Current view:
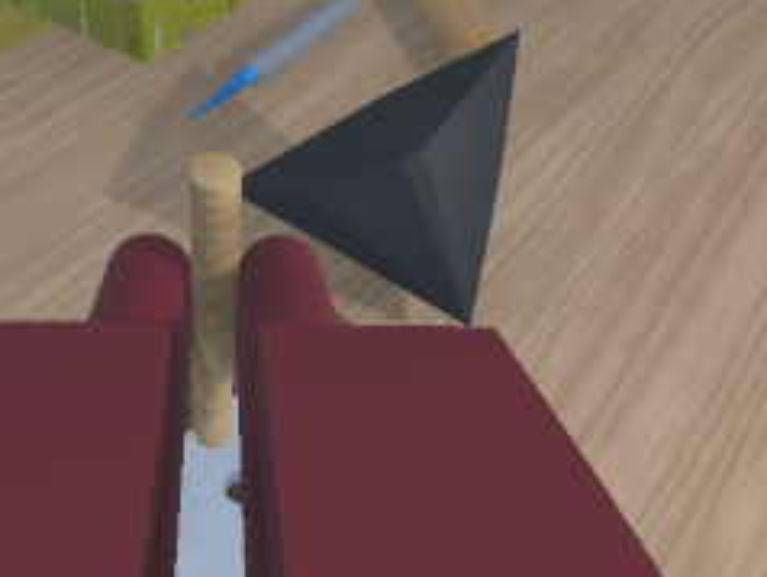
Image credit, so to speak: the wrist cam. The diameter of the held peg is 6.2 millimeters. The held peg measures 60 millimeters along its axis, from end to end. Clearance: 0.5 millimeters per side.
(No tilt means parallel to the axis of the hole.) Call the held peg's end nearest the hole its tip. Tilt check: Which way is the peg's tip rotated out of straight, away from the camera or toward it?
The tip is rotated 4° away from the camera.
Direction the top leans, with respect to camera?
Toward the camera.
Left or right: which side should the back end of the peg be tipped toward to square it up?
Left
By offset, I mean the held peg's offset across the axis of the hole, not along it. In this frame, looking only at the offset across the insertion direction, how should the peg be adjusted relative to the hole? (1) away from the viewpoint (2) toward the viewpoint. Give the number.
2
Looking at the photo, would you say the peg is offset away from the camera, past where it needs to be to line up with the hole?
Yes
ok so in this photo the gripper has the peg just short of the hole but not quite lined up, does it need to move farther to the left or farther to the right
farther to the right
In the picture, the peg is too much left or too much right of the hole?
Too much left
